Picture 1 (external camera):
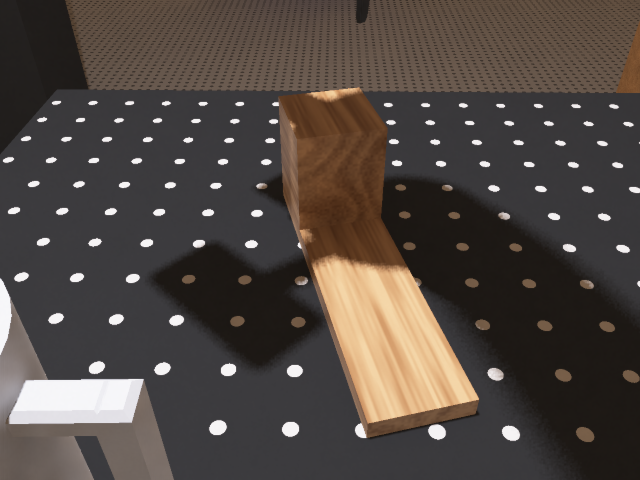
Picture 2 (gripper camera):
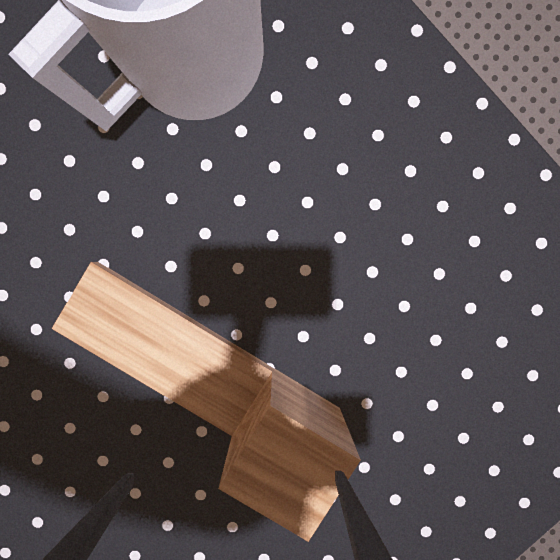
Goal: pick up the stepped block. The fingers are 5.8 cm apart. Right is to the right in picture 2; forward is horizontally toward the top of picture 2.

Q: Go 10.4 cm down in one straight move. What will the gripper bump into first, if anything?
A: Nothing
